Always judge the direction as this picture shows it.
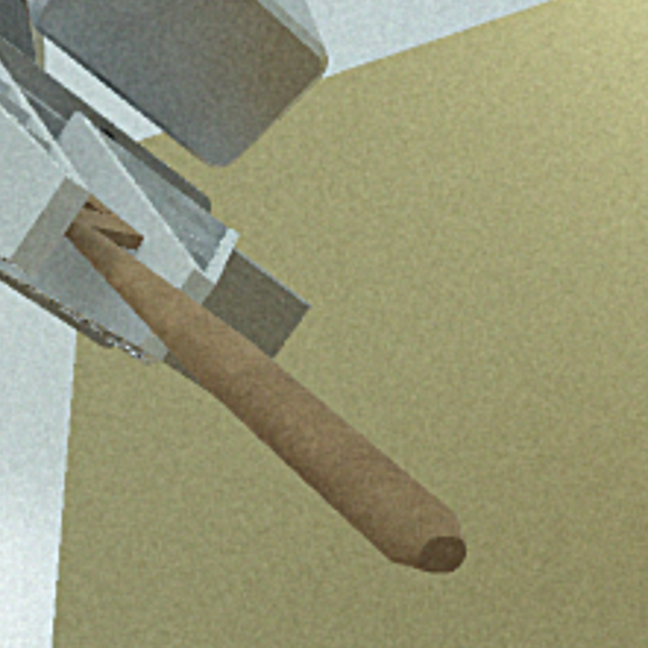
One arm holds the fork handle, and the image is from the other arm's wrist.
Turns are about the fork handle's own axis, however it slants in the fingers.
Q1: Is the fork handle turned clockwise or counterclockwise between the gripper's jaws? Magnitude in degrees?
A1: 23° counterclockwise
